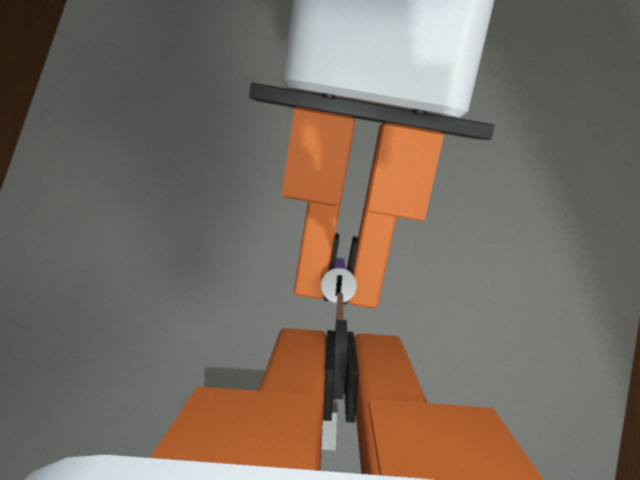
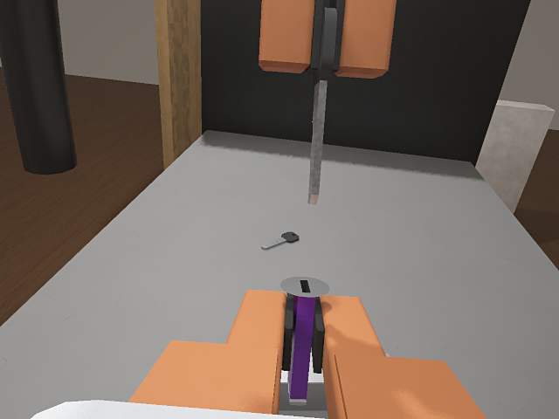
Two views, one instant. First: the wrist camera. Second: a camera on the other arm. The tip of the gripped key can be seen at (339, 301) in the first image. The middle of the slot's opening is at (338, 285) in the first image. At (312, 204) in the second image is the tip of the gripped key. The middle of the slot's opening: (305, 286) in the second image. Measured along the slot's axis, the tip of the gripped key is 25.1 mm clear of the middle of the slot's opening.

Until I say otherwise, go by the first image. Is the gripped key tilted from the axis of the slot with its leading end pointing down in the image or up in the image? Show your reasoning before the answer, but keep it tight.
Leading end at (339, 301)
50 mm back along its center line: (339, 372)
If it were straight, that would be at (341, 352)
The difference has a component of 20.5 px down in the image
At about 3.76 px/mm, that's 20.5 / 3.76 = 5.5 mm
Its rear end leans asin(5.5 / 50) = 6° that way, so its leading end points up in the image
=> up
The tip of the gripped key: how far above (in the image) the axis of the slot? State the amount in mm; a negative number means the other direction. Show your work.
Leading end at (339, 301), slot at (338, 285)
Gap along the axis ≈ 25.1 mm
Pushed straight in, it lands at (338, 285)
Its miss has a component of 0.0 px down in the image
Scale that way ≈ 2.35 px/mm
Offset = 0.0 / 2.35 = 0.0 mm
=> 0.0
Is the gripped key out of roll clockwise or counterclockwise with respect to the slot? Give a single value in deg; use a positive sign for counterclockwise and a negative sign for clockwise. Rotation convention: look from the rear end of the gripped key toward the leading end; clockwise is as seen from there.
1
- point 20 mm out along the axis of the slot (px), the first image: (339, 297)
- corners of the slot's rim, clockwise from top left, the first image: (336, 274), (342, 275), (340, 296), (335, 295)
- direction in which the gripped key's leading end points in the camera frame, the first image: [0.04, -0.23, 0.97]
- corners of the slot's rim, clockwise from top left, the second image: (299, 280), (307, 280), (310, 293), (302, 292)
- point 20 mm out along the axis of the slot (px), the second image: (310, 221)
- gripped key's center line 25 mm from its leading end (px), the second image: (318, 114)
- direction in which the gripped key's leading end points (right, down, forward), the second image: [-0.06, 0.99, 0.11]
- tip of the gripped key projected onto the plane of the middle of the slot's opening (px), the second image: (305, 286)
